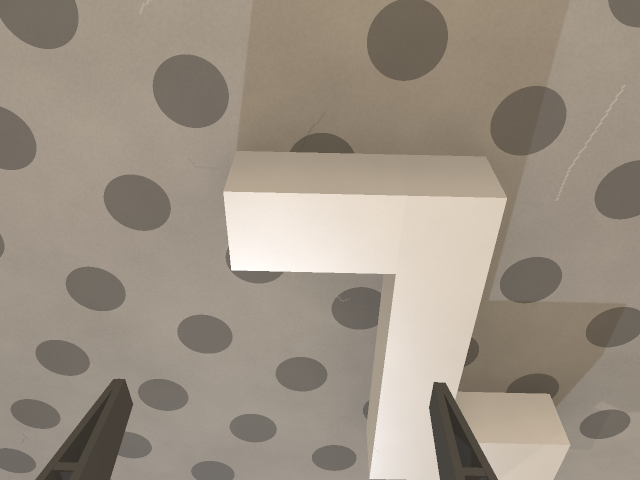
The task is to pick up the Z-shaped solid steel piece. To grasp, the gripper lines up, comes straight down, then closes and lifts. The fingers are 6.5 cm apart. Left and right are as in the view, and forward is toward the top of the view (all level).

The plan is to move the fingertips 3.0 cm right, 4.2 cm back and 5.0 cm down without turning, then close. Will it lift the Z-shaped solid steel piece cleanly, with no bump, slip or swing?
Yes

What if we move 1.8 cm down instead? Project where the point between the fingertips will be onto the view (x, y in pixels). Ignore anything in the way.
(285, 332)

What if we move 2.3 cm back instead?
(283, 456)

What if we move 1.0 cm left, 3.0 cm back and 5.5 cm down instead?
(264, 315)
